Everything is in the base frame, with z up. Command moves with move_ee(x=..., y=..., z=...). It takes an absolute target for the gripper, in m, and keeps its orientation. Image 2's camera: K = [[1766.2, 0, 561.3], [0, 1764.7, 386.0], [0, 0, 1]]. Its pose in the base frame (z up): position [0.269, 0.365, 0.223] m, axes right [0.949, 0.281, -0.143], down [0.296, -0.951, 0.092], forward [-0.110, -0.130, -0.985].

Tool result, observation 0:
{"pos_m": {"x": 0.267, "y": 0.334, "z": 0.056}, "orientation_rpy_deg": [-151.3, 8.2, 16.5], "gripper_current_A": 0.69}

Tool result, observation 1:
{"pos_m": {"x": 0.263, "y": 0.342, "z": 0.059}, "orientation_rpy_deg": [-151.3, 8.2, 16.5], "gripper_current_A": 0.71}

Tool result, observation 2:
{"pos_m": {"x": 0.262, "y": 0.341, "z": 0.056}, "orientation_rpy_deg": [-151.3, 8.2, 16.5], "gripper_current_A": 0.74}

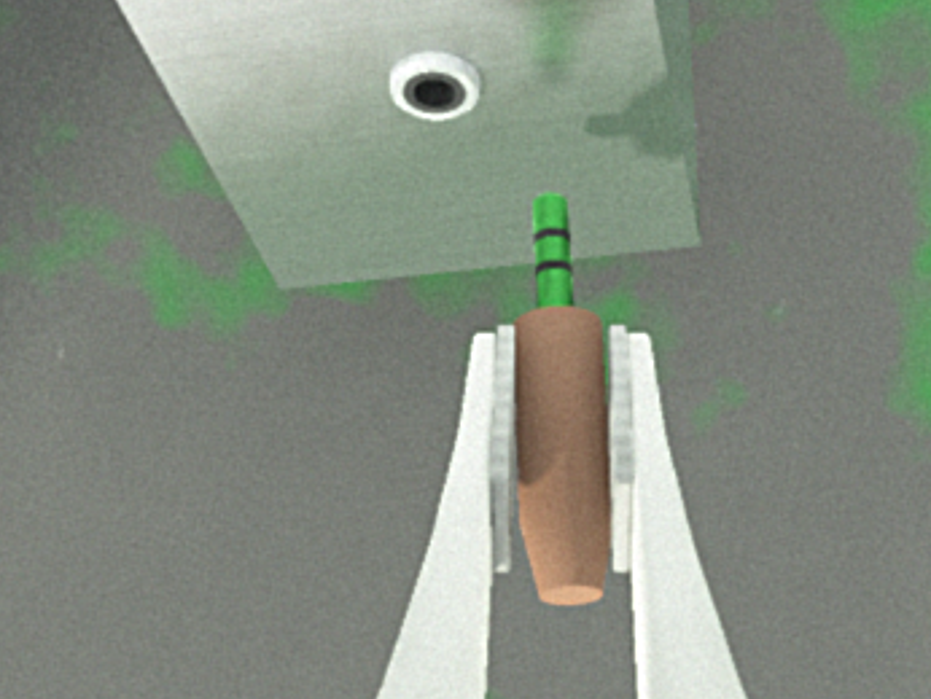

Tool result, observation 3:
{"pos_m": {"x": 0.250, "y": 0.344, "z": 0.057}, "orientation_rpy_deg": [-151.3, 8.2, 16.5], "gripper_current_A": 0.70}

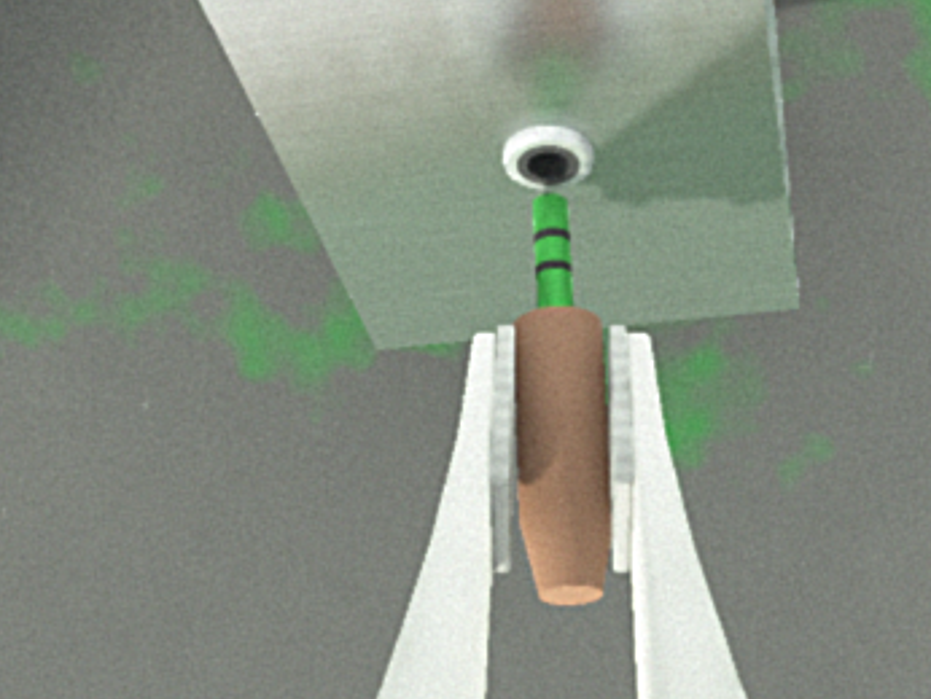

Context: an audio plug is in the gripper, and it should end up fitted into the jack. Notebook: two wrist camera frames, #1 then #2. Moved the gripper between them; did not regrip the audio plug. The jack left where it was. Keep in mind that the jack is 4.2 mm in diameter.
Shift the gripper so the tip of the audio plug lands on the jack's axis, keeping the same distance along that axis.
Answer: move_ee(x=0.250, y=0.346, z=0.060)
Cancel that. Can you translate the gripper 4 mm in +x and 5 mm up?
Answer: move_ee(x=0.254, y=0.344, z=0.062)
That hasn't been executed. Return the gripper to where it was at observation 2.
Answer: move_ee(x=0.262, y=0.341, z=0.056)
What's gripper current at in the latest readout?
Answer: 0.70 A
